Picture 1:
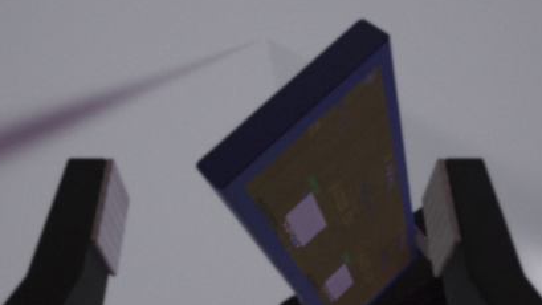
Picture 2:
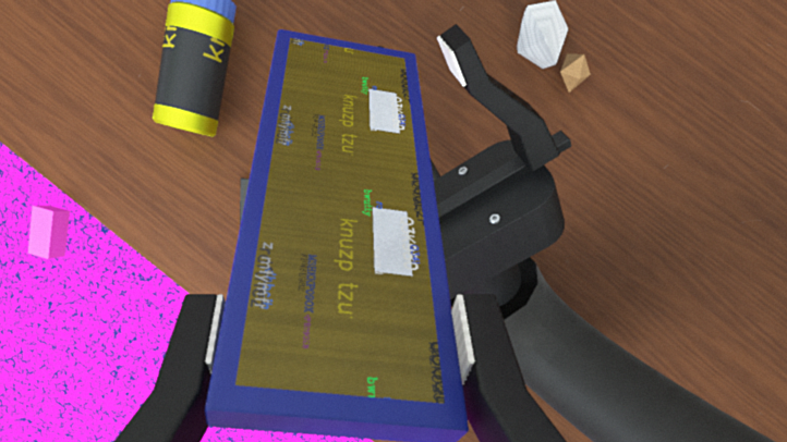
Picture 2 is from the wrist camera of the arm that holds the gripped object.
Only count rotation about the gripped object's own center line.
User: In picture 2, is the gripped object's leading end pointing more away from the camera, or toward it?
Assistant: Away
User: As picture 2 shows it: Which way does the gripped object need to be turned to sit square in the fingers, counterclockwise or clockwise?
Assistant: Counterclockwise
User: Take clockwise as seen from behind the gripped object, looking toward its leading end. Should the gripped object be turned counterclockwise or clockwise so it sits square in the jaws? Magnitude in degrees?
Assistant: 9.7 deg counterclockwise
